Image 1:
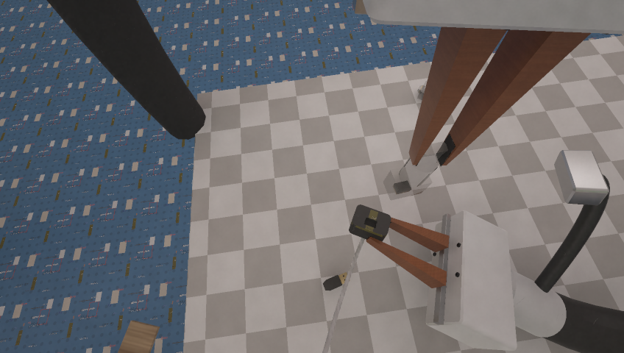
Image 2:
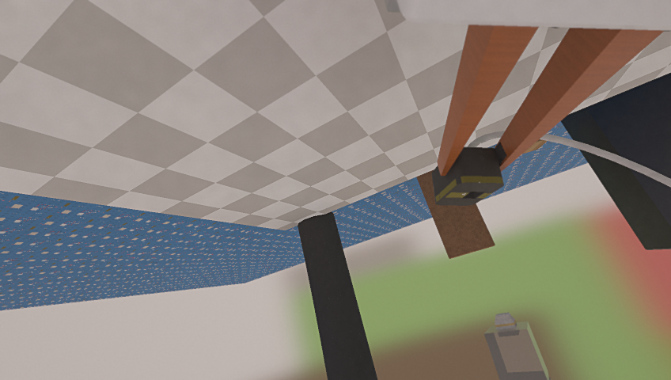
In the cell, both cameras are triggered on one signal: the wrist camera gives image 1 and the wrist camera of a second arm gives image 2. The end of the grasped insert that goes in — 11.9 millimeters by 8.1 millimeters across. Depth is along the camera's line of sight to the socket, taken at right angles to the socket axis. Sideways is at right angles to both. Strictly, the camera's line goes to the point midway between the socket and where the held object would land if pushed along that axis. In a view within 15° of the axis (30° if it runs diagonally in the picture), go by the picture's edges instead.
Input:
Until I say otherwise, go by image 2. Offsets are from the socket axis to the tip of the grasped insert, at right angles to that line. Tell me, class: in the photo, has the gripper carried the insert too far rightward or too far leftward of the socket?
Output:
It has carried it too far rightward.

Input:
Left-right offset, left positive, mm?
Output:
-3 mm

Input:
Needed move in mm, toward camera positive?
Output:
-10 mm

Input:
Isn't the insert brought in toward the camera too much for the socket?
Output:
Yes

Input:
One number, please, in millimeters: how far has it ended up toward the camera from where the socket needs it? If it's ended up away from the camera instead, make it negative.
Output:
+10 mm

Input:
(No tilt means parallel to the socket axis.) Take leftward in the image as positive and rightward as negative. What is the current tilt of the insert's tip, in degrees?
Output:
10°

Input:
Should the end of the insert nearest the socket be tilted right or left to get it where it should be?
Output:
right

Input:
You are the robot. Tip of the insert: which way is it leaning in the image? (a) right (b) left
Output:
b
